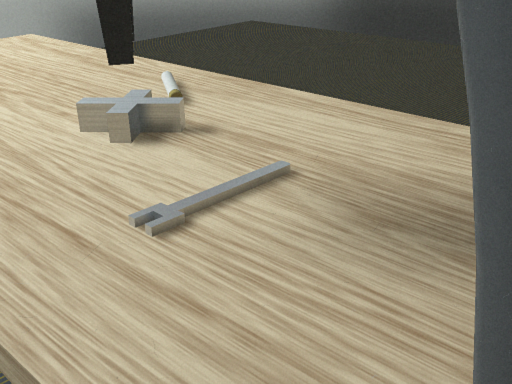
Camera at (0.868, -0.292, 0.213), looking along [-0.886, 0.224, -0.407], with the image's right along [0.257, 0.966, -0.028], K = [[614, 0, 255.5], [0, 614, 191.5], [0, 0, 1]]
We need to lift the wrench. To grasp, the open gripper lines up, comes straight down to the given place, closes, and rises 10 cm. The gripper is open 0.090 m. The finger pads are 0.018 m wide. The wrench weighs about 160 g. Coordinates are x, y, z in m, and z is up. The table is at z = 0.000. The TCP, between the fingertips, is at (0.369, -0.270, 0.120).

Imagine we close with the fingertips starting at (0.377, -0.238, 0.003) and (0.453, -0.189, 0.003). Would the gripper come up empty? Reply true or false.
false
